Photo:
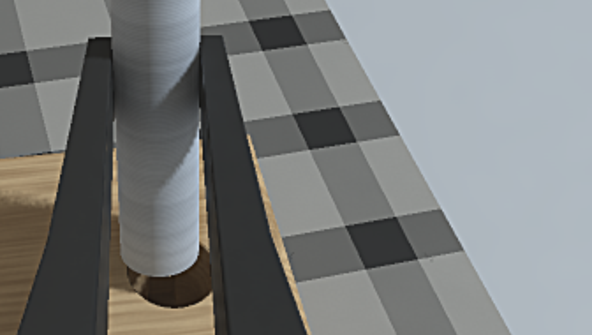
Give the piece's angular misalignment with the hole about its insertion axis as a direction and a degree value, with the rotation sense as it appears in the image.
clockwise 8.9 deg
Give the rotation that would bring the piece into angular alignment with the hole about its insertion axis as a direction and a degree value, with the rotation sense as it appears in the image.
anticlockwise 8.9 deg
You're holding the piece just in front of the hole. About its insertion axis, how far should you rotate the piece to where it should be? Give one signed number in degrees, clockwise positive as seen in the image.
-8.9°
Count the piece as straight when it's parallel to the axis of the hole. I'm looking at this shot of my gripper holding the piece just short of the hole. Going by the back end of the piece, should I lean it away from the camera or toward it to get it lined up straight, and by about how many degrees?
Toward the camera, 10.9°
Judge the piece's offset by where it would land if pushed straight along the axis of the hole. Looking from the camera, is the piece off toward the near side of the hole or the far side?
Far side
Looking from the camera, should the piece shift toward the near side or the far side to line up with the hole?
Near side
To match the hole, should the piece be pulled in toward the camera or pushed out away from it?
Pulled in
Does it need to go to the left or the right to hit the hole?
right
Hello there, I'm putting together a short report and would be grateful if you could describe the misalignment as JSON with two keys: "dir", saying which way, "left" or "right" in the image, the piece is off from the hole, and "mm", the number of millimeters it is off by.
{"dir": "left", "mm": 2.8}
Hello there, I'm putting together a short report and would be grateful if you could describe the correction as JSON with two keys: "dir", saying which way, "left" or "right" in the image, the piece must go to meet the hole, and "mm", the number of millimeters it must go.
{"dir": "right", "mm": 2.8}
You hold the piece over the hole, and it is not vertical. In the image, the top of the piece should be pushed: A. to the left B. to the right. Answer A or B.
B
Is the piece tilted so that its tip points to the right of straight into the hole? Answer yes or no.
yes
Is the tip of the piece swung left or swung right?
It's swung right.
